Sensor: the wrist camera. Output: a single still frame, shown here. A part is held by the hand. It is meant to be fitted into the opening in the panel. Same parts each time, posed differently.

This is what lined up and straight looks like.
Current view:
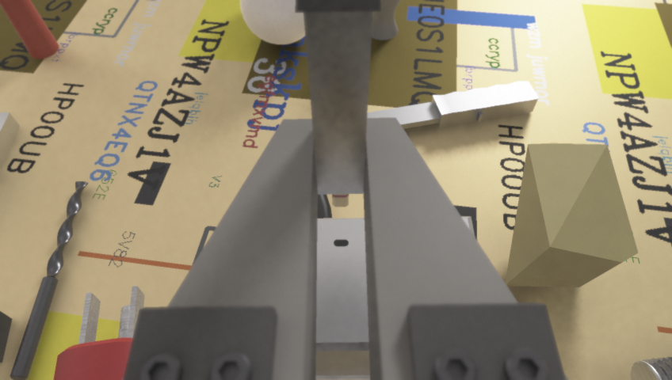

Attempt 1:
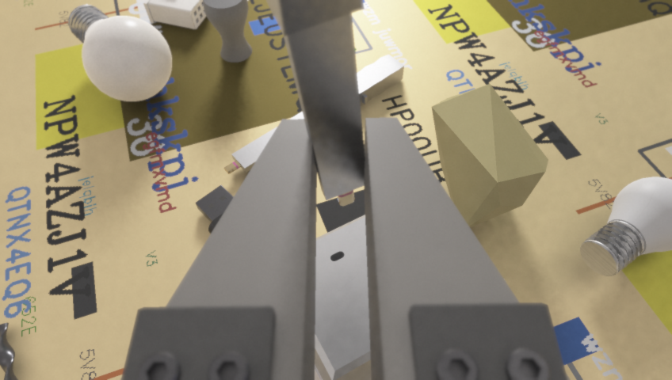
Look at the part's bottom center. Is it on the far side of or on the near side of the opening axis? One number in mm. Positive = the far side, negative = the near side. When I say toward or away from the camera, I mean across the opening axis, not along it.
1.5
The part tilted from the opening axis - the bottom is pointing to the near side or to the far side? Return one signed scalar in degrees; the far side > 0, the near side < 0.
2.8
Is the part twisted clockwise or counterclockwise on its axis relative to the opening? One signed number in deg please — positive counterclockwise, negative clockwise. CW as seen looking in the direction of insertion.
-7.7
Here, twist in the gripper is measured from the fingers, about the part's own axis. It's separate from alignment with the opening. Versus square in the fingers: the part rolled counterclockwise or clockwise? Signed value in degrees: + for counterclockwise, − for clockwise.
20.9
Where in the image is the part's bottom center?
[346, 201]
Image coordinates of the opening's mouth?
[337, 256]
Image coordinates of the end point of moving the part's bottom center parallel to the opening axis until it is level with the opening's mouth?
[346, 250]

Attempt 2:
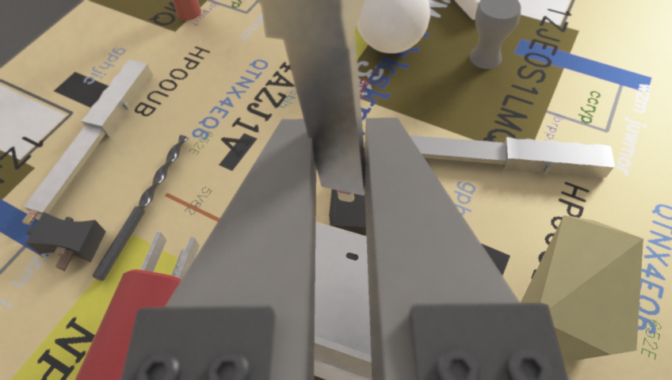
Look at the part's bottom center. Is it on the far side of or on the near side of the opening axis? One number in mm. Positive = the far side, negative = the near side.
-2.8
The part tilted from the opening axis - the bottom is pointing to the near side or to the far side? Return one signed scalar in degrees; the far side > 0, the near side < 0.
4.4
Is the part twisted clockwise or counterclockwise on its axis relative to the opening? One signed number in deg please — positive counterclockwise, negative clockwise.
3.3
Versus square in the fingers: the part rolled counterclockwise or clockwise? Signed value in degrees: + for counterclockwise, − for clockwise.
-16.4
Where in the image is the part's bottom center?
[346, 197]
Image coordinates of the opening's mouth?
[352, 256]
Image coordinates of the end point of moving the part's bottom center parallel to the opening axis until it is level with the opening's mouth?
[349, 265]
